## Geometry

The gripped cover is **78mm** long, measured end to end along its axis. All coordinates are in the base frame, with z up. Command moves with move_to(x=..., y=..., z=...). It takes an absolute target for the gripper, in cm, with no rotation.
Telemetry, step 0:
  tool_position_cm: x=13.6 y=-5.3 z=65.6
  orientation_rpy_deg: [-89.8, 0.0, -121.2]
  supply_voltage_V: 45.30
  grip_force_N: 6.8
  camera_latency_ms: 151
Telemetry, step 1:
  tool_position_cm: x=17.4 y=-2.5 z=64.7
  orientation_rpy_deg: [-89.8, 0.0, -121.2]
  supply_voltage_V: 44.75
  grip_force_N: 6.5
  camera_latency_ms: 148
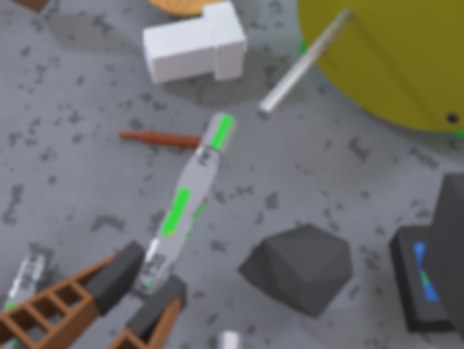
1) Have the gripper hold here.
move_to(x=17.4, y=-2.5, z=64.7)
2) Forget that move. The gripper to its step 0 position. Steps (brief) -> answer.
Now at x=17.4 y=-2.5 z=64.7
Move by x=-3.8 y=-2.8 z=0.9
x: 17.4 - 3.8 = 13.6
y: -2.5 - 2.8 = -5.3
z: 64.7 + 0.9 = 65.6
=> move_to(x=13.6, y=-5.3, z=65.6)
